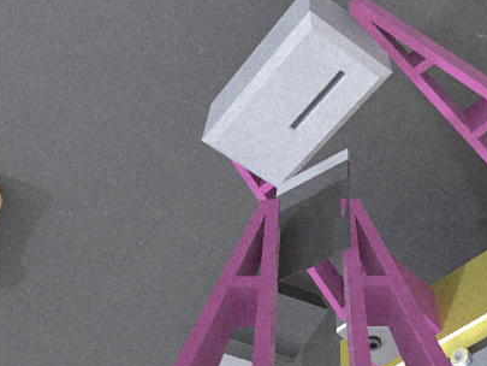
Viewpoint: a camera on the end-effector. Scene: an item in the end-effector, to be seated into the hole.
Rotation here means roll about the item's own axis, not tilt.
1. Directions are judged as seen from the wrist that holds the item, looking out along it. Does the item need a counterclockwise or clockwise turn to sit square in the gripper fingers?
clockwise
